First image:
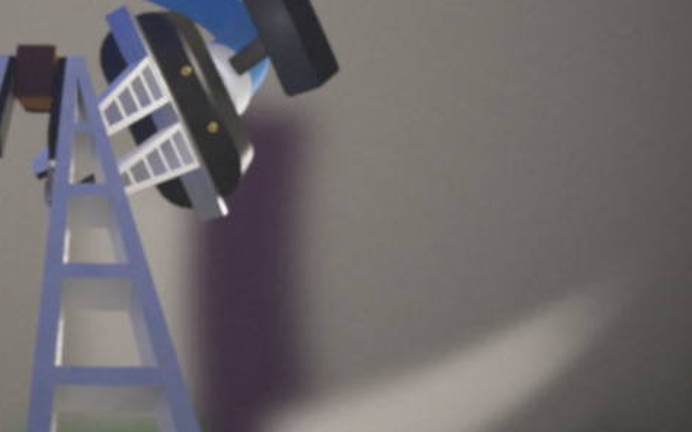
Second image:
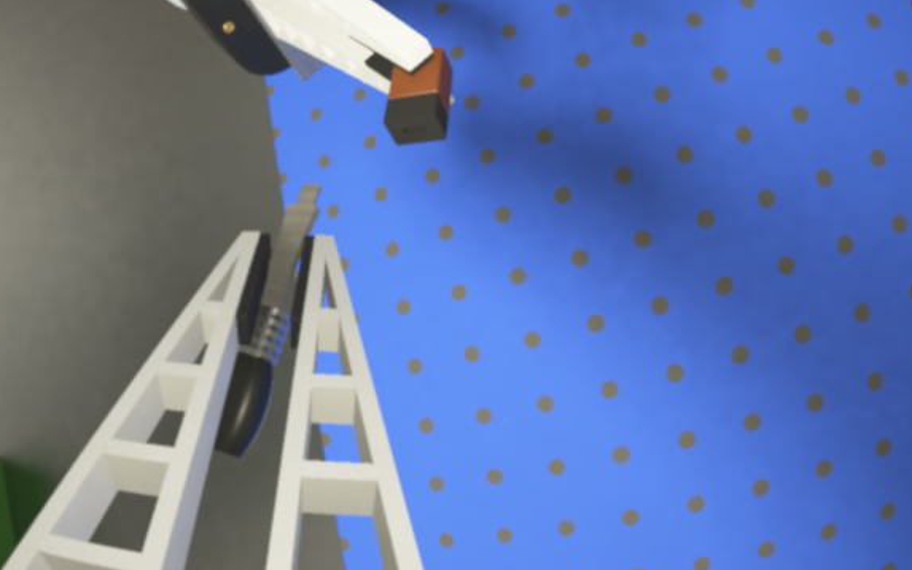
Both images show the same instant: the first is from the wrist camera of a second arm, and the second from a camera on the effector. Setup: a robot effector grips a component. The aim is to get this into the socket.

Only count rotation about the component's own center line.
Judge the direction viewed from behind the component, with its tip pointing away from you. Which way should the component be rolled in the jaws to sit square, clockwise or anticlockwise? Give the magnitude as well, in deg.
26 deg clockwise
